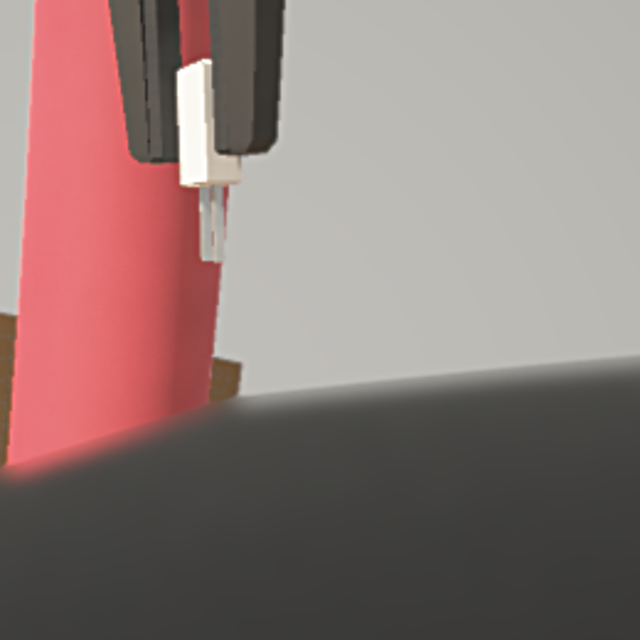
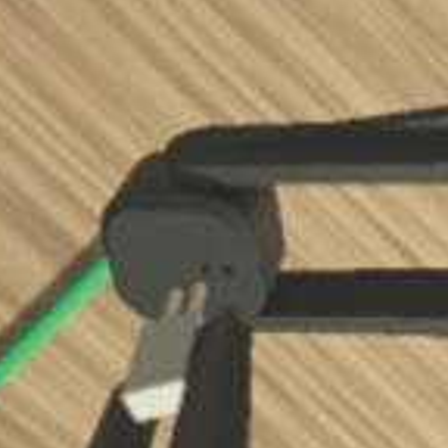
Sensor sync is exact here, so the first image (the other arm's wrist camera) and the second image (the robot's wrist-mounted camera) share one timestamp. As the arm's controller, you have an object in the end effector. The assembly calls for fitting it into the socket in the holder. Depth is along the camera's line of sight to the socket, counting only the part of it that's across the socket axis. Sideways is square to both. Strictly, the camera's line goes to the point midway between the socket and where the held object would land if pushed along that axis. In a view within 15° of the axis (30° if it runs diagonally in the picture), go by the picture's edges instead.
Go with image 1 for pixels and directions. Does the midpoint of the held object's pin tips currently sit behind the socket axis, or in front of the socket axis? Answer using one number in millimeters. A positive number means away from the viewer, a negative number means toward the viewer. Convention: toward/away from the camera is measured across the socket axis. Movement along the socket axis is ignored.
-5
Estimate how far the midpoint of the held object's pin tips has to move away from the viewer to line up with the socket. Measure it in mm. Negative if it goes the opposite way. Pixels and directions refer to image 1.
+5
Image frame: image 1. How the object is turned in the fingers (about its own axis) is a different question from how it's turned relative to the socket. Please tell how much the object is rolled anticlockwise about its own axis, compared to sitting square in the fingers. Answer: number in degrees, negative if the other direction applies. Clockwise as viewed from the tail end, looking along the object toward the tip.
-21.3
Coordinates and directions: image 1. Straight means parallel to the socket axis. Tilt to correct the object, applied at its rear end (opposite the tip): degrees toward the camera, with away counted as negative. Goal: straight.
-9.1°
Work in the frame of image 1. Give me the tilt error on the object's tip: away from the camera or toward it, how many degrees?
Away from the camera, 9.1°
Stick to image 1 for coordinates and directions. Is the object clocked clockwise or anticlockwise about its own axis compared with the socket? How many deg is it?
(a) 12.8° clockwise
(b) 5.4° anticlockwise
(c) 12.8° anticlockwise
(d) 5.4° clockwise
c
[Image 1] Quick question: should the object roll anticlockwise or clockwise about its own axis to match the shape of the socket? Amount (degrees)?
Clockwise, 12.8°
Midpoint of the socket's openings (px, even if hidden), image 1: [90, 489]
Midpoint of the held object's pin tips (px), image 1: [212, 261]
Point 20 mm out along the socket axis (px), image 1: [84, 331]
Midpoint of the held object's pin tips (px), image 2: [188, 289]
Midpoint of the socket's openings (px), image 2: [215, 269]
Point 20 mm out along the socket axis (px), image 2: [176, 344]
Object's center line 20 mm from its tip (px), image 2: [164, 381]
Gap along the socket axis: 28 mm
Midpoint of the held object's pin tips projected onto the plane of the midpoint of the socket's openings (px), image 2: [244, 186]
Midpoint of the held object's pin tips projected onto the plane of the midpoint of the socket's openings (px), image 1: [220, 490]
